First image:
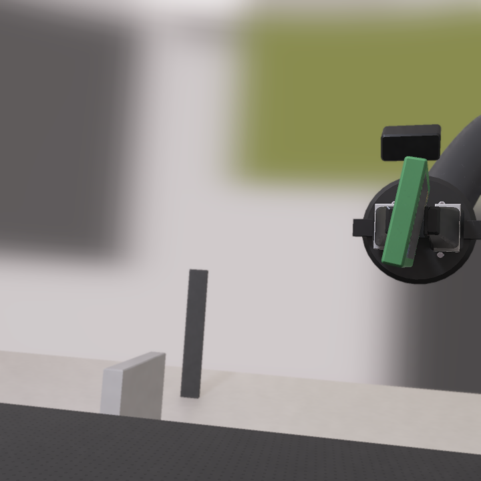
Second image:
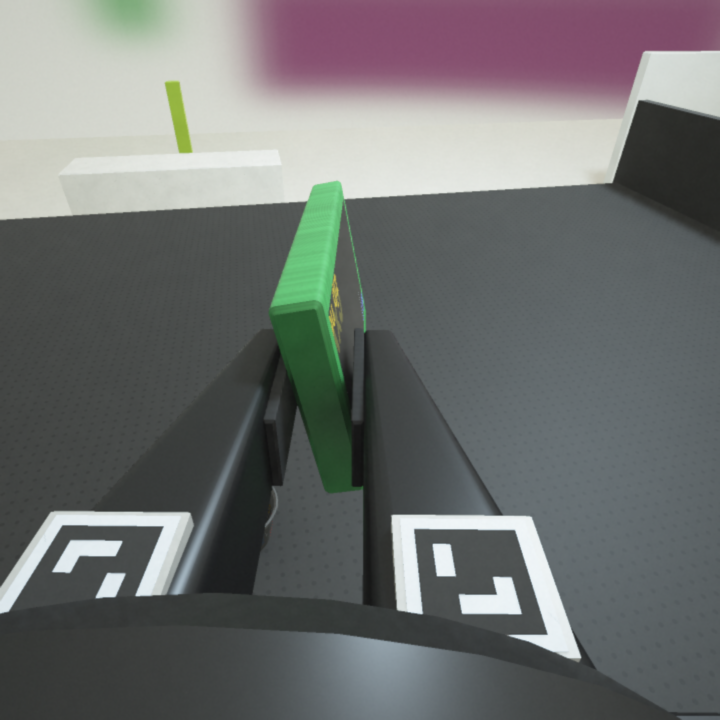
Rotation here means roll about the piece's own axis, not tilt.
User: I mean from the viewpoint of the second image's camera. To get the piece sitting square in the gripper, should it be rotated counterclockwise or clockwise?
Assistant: clockwise

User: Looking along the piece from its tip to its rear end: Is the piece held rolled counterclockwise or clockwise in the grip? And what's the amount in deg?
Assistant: clockwise, 10°

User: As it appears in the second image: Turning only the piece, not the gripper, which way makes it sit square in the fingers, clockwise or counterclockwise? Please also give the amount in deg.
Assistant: clockwise, 10°

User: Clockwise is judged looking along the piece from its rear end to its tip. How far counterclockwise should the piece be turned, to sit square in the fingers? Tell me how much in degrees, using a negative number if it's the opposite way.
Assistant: -10

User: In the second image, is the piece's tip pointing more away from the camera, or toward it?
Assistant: away
